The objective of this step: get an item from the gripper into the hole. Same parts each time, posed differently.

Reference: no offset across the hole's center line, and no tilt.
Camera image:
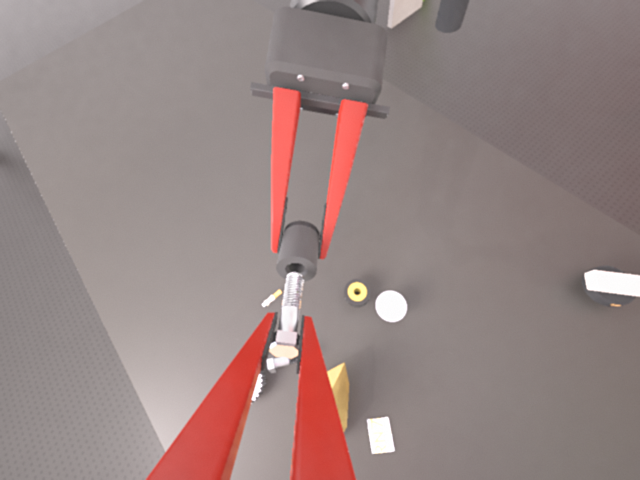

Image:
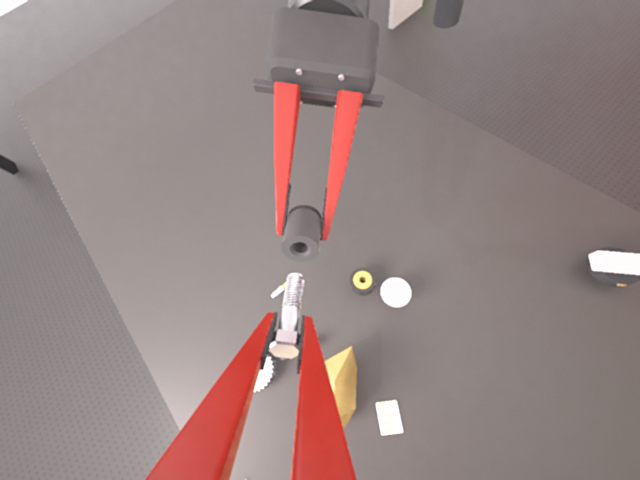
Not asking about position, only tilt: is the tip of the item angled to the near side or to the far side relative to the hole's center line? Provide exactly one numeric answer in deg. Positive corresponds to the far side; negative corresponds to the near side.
1
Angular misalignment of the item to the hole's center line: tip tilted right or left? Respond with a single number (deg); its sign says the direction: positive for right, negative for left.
0
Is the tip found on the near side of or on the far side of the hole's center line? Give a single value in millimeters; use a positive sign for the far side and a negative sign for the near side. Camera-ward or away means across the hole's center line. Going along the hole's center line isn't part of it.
1.7
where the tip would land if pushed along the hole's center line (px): [299, 251]
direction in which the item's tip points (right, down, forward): [0.06, -0.69, 0.72]
